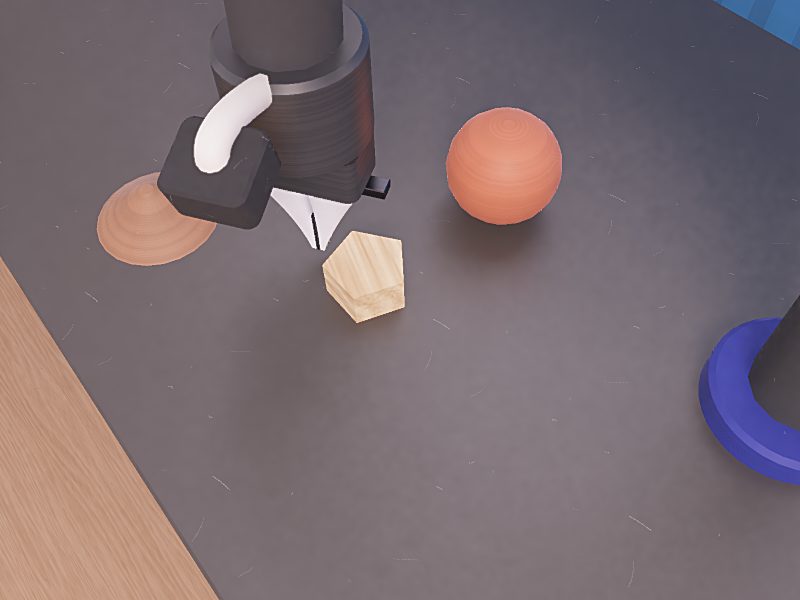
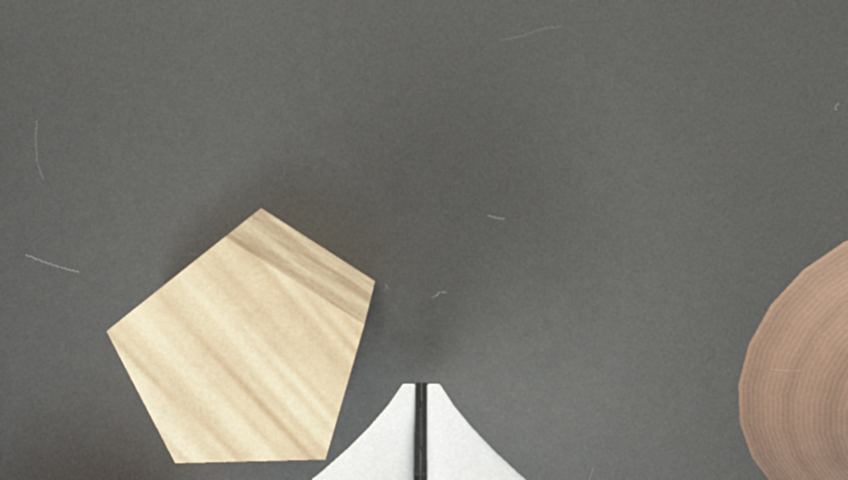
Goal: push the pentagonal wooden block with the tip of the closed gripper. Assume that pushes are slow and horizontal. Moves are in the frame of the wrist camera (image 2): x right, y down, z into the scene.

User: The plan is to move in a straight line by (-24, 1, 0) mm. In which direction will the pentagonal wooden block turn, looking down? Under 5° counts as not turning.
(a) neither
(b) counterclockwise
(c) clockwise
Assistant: c

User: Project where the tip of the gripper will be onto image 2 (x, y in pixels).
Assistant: (311, 411)

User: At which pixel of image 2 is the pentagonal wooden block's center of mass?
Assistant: (257, 339)
